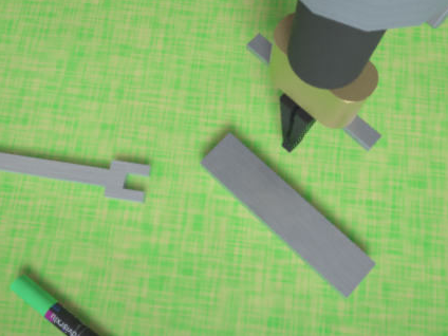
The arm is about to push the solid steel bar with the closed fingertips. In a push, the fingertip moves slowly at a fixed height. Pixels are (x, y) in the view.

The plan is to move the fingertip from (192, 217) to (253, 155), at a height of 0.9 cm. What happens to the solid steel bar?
It slides, and turns clockwise by about 25° (seen from above).
